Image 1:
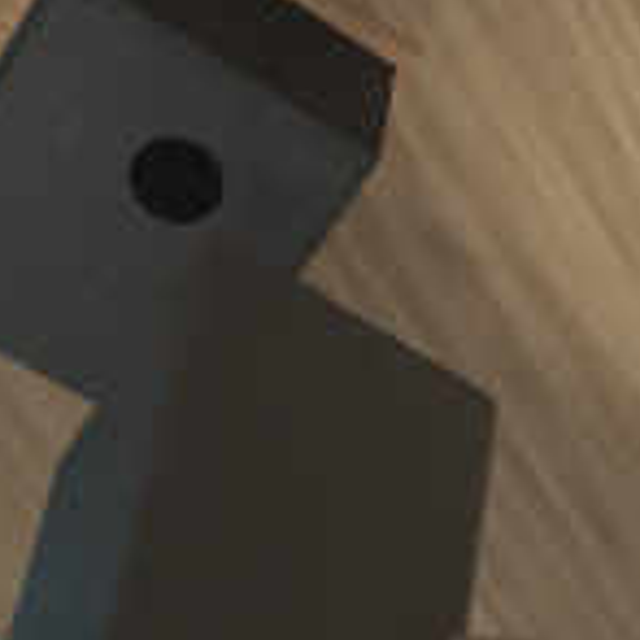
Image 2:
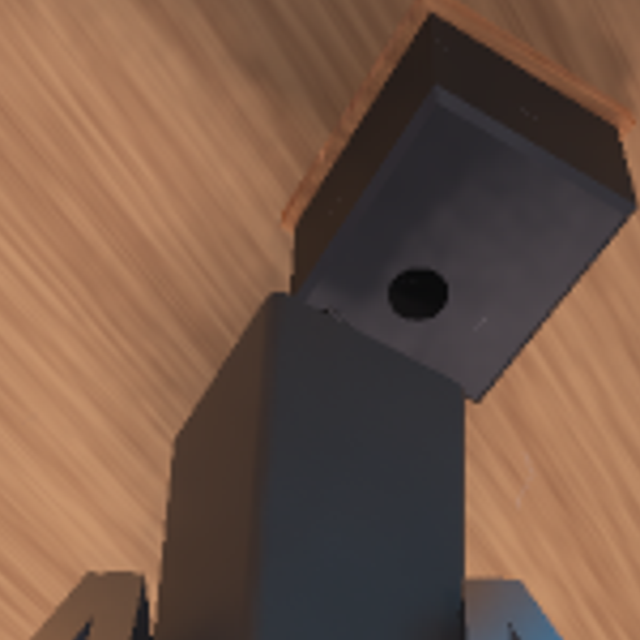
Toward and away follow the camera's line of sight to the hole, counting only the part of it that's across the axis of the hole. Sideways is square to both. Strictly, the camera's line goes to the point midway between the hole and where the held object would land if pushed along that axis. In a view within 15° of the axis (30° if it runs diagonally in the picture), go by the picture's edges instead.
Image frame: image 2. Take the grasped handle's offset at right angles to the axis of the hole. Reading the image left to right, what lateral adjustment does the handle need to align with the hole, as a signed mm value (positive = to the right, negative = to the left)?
+10.6 mm

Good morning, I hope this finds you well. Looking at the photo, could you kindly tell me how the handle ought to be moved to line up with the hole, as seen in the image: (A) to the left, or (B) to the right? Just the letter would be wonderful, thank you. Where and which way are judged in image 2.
B

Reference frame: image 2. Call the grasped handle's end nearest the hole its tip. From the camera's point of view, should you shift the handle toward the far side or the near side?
The far side

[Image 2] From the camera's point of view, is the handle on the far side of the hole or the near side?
The near side

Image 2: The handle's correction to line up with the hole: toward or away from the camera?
Away
